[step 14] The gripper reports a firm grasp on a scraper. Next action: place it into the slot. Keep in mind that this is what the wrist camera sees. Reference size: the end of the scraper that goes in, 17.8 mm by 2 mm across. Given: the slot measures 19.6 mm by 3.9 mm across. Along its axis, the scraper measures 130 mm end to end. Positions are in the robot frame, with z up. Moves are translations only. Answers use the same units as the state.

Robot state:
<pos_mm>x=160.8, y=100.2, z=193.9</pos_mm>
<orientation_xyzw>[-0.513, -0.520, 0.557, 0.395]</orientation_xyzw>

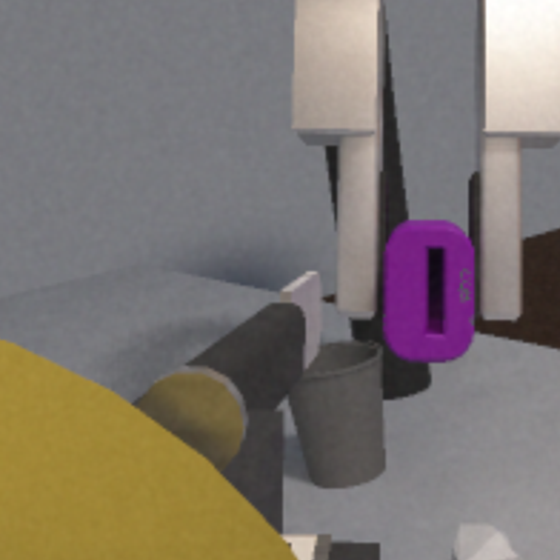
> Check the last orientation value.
[-0.513, -0.520, 0.557, 0.395]
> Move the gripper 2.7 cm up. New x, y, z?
x=160.8, y=100.2, z=220.9
